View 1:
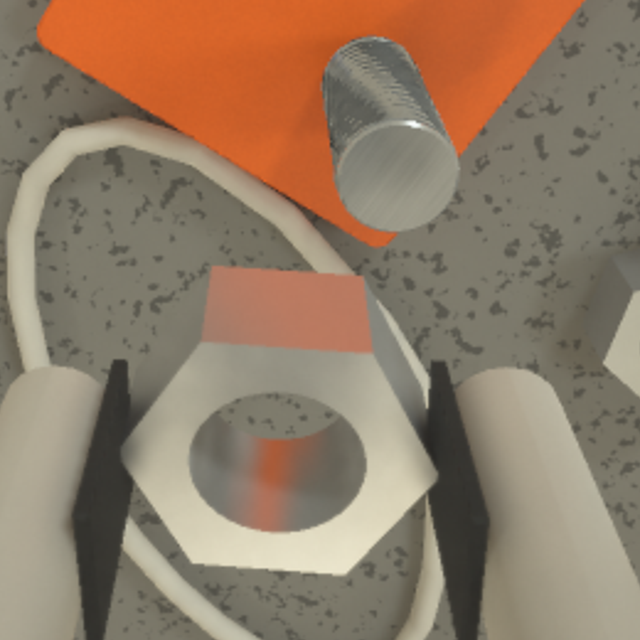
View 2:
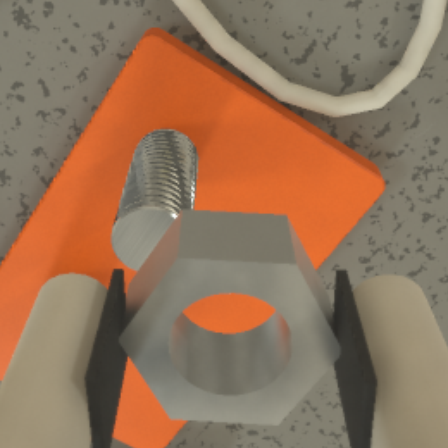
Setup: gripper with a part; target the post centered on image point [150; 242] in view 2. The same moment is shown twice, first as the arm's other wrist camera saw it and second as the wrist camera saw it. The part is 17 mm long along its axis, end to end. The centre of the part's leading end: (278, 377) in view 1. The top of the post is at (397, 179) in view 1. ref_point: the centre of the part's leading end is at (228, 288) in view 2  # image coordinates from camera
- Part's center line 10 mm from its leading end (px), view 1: (277, 426)
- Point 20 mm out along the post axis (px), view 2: (141, 290)
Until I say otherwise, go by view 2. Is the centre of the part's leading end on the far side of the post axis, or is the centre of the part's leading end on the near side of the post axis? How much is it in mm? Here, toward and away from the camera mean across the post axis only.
14.2 mm to the near side
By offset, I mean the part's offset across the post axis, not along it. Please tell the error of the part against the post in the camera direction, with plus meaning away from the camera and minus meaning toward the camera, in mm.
-14.2 mm
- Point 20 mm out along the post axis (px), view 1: (413, 235)
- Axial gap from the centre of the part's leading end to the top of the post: 36.6 mm
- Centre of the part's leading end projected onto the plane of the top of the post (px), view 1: (277, 248)
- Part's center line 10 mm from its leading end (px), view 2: (229, 320)
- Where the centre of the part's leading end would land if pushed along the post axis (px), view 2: (228, 197)
